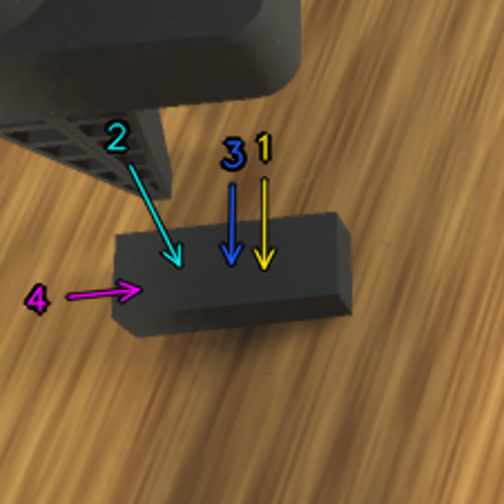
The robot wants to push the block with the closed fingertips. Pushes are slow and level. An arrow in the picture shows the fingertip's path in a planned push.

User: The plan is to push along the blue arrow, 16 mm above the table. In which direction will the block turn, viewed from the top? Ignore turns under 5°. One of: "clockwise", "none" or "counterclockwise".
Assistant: none
